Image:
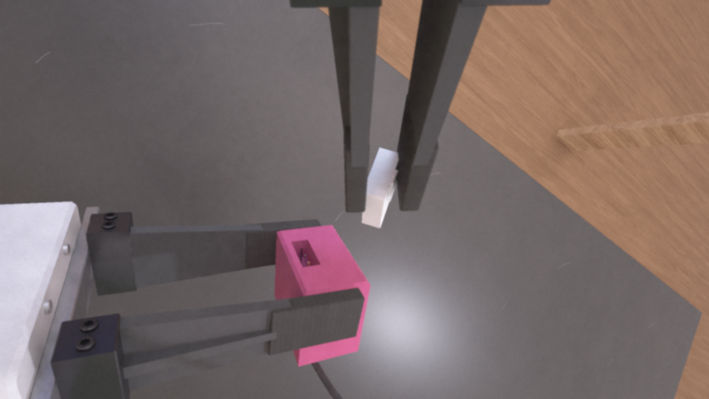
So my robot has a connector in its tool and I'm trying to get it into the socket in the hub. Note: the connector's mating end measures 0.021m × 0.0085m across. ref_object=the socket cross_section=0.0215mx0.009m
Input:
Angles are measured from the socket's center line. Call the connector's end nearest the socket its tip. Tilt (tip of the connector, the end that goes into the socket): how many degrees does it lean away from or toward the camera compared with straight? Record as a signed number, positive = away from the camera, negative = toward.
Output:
32°
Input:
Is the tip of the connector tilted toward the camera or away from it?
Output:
away
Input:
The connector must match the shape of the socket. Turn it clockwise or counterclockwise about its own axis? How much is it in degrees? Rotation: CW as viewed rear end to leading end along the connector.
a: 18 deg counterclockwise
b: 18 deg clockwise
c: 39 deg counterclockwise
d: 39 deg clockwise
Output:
c
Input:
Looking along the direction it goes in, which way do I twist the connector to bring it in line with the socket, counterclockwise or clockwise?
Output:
Twist it 39° counterclockwise.
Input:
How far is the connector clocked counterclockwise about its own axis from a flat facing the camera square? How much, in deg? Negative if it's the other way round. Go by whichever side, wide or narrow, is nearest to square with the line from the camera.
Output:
-11
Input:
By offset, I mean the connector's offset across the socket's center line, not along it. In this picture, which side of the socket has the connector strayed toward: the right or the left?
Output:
It has strayed toward the right.
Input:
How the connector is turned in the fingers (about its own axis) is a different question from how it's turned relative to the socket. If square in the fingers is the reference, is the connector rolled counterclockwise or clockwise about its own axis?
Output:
Clockwise
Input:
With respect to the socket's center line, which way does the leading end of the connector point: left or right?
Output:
Right
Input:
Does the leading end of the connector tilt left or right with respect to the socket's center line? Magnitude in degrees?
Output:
Right, 4 deg
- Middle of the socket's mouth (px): (305, 252)
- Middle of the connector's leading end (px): (377, 206)
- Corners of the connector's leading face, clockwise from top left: (375, 185), (392, 190), (379, 228), (361, 223)
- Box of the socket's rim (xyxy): [291, 239, 320, 267]
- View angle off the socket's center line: 53 deg
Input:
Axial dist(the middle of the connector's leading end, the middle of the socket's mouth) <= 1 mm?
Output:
No
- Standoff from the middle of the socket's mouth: 32.2 mm
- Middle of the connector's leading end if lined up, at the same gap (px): (310, 196)
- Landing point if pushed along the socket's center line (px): (367, 262)
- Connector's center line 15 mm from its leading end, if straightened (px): (383, 176)
